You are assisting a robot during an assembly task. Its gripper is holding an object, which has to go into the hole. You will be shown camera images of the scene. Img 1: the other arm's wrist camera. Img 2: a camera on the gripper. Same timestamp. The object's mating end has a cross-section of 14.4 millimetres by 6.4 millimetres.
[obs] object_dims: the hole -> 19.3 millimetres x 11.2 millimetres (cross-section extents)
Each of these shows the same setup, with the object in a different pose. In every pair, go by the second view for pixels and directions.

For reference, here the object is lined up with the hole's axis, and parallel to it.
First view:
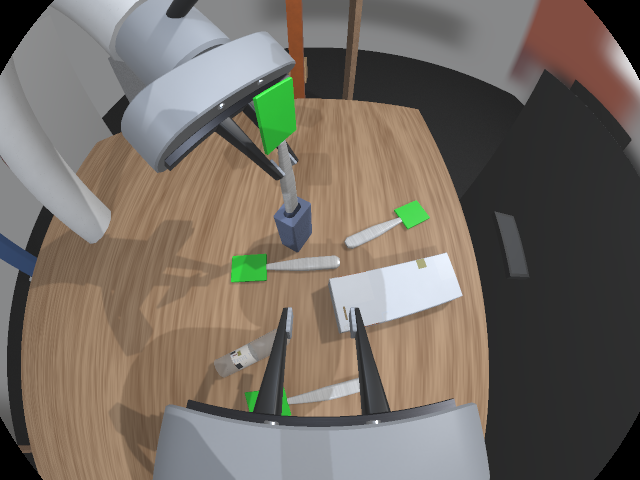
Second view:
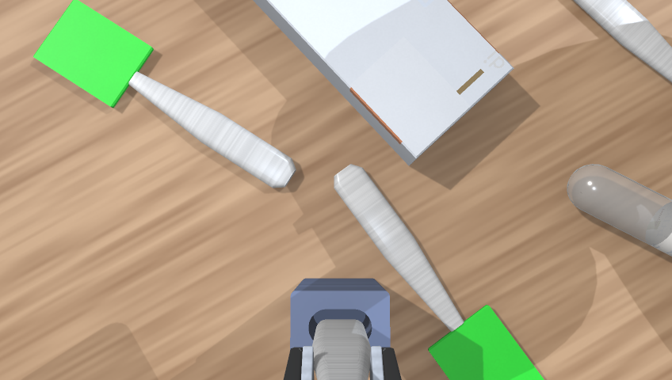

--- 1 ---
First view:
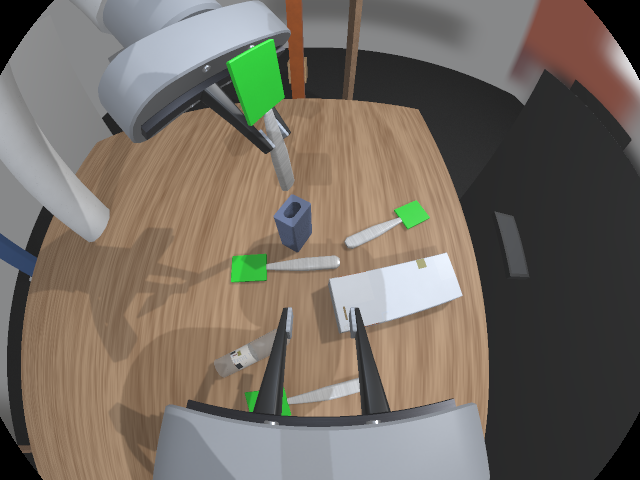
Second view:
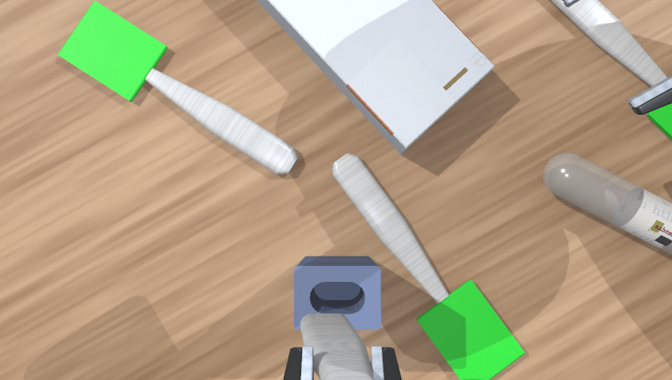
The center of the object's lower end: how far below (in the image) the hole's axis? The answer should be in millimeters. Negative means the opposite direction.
3.8

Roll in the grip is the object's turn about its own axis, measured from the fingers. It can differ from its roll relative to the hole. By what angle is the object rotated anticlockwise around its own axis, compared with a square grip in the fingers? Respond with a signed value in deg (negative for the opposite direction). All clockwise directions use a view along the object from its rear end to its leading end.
0
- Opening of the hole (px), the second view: (337, 297)
